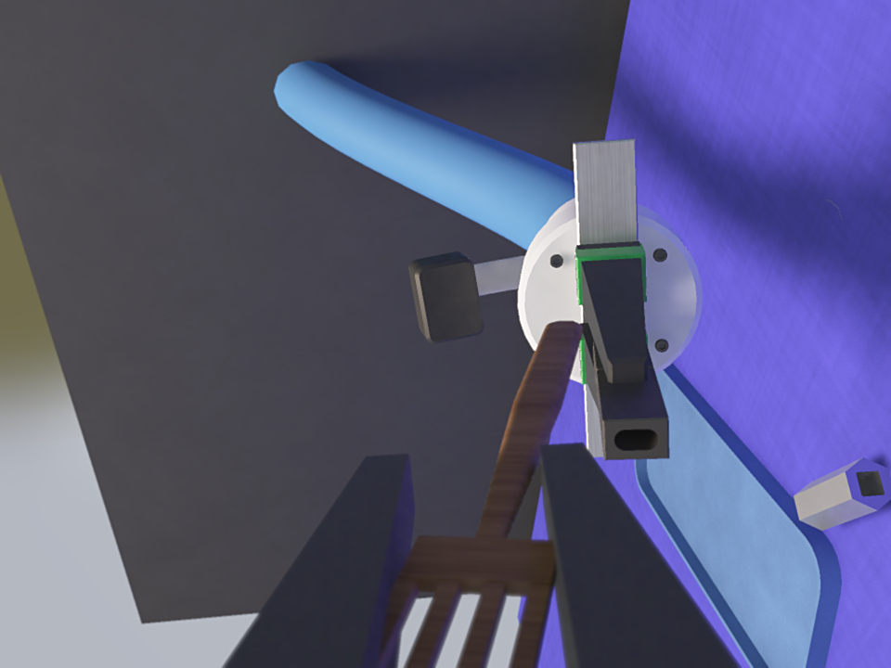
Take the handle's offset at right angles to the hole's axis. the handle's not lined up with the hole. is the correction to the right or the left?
to the right

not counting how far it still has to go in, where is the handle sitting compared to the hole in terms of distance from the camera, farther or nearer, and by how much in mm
nearer, 30.4 mm

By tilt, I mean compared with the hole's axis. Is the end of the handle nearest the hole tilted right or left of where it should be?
right
